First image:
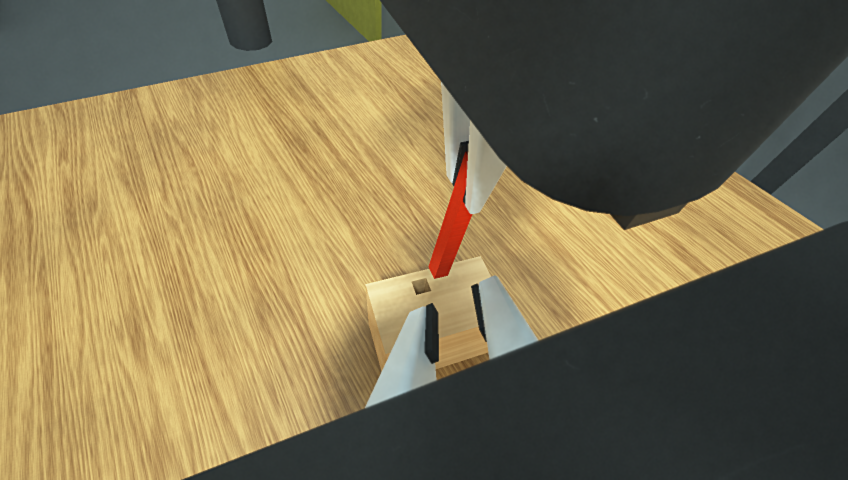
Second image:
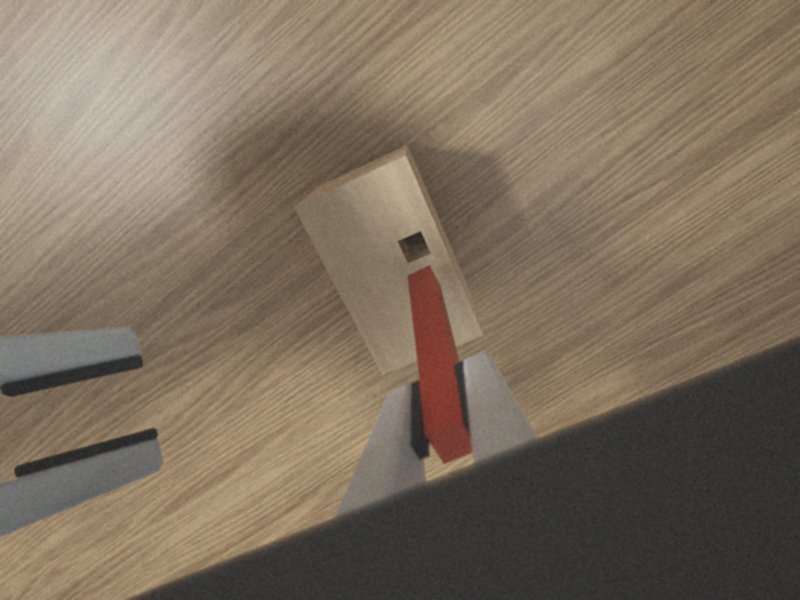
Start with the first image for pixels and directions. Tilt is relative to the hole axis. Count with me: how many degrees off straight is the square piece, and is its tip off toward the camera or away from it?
4 degrees, toward the camera.
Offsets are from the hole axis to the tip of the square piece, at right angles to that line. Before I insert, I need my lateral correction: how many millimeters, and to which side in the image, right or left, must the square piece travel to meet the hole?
7.5 mm, left
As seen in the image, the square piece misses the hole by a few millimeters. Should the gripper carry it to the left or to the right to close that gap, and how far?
To the left, 7.5 mm
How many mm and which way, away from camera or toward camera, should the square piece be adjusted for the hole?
3.7 mm toward the camera.
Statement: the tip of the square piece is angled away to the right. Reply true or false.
false
